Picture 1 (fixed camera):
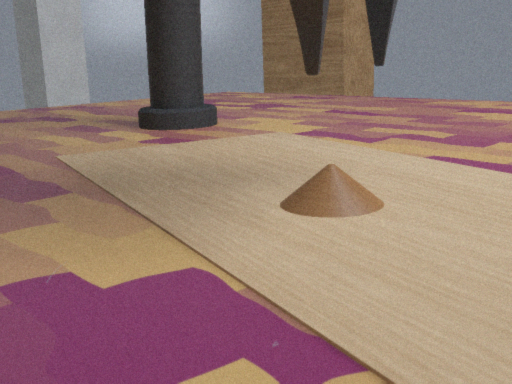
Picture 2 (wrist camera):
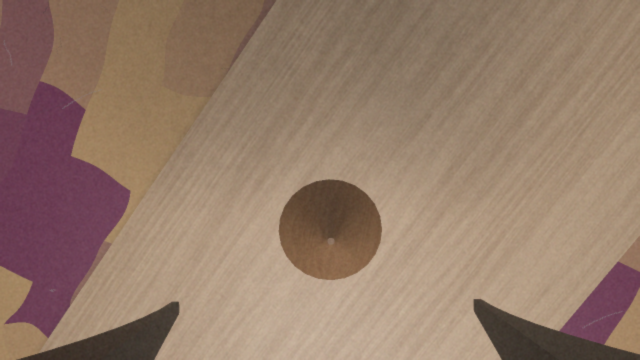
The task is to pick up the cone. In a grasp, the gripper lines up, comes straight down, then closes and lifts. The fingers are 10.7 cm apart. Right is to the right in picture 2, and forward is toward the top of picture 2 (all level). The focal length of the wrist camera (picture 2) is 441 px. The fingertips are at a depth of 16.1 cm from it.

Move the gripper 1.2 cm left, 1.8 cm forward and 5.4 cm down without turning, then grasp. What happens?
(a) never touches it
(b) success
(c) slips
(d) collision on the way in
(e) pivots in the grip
c
